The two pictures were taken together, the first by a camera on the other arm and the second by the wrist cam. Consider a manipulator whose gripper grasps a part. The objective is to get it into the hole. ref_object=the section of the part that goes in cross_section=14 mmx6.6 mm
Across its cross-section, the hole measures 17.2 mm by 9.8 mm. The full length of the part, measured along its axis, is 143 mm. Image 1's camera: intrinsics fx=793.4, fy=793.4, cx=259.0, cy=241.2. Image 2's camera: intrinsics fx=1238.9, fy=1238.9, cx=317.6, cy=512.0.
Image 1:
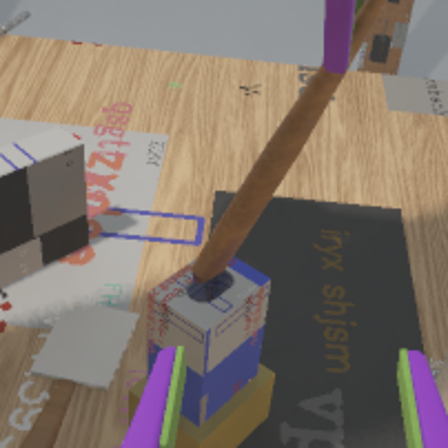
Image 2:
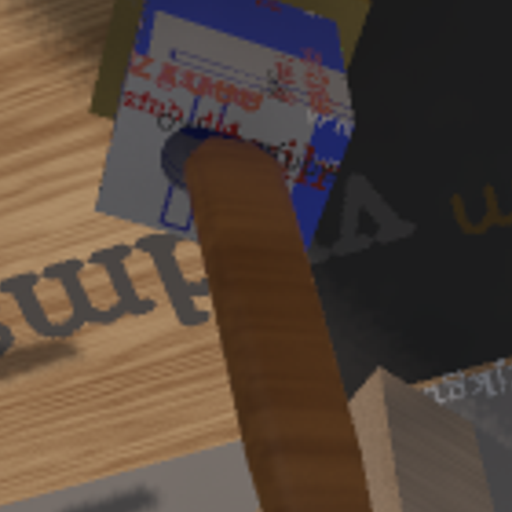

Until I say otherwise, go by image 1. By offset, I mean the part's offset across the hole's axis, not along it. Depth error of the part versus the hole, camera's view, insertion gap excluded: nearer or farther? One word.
farther
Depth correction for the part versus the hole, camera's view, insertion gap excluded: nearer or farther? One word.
nearer
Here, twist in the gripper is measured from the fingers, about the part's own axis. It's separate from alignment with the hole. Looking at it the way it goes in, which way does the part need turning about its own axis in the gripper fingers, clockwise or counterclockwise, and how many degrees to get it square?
22.4° counterclockwise
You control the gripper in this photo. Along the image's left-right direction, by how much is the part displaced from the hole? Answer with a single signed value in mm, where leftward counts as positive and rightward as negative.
+2.6 mm
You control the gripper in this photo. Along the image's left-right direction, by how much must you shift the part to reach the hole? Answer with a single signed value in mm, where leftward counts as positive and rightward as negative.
-2.6 mm
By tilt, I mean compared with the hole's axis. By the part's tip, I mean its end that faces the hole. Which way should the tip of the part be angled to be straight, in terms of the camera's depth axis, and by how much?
Away from the camera, 2.9°
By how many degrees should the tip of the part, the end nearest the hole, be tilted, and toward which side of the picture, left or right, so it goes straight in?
22.4° to the right
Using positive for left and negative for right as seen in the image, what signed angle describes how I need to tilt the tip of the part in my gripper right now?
-22.4°
